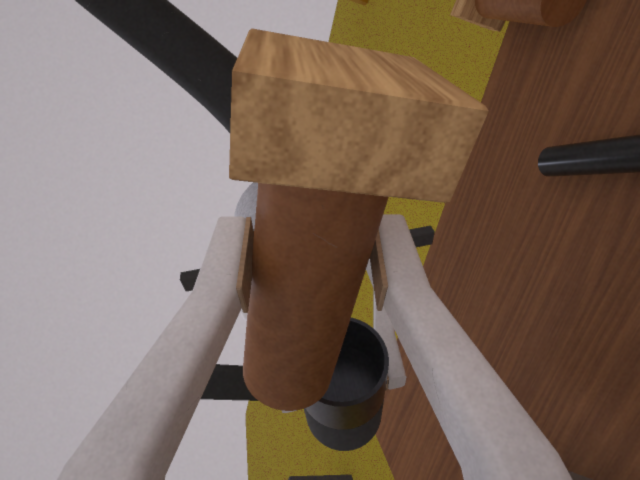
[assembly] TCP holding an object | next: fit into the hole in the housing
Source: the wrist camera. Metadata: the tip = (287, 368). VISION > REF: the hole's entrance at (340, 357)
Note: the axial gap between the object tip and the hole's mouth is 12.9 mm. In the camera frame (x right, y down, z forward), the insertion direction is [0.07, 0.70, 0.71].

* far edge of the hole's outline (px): (332, 320)
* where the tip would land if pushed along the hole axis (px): (293, 387)
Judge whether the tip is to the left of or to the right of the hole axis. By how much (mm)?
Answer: left, 16.7 mm
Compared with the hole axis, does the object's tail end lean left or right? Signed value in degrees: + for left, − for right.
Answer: -15
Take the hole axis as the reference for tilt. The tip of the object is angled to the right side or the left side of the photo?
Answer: It is angled to the left side.
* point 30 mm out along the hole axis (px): (337, 305)
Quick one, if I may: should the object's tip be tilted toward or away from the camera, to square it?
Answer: Away
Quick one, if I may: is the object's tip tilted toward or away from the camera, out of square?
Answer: Toward
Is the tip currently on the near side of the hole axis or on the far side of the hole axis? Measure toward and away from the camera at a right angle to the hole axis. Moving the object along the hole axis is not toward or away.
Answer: near side
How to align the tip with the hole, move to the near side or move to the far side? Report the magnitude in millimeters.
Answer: far side, 7.0 mm
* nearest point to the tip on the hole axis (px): (339, 337)
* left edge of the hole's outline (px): (297, 365)
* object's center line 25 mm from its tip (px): (299, 309)
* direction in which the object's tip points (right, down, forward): [-0.17, 0.80, 0.57]
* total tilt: 17°
